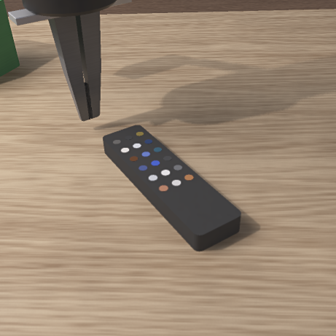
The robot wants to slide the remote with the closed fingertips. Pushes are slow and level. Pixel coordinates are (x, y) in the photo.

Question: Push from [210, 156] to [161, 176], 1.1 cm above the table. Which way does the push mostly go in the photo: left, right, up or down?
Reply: left

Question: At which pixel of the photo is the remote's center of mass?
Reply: [163, 178]

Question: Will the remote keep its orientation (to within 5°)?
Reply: Yes.
